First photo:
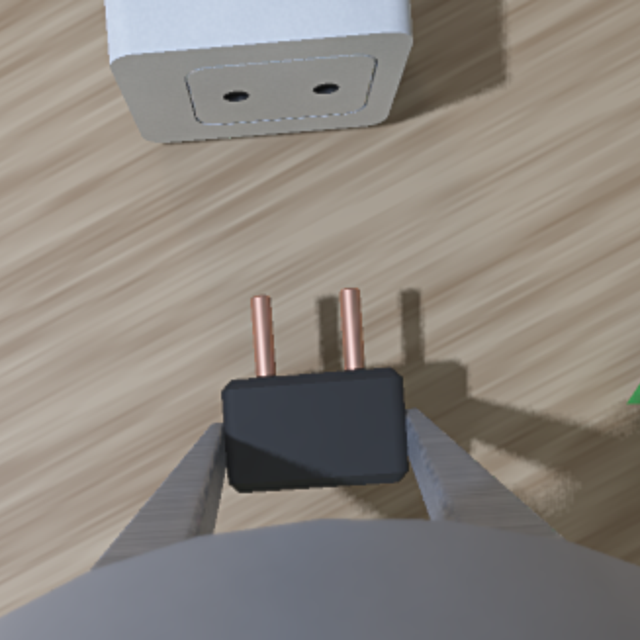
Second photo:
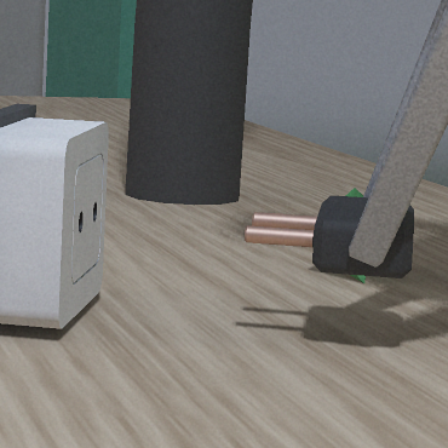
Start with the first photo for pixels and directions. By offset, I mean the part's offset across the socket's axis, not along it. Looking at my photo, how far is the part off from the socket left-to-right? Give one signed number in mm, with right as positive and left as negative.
+2.0 mm

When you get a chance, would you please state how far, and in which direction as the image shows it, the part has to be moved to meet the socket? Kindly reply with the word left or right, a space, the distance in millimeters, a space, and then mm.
left 2.0 mm
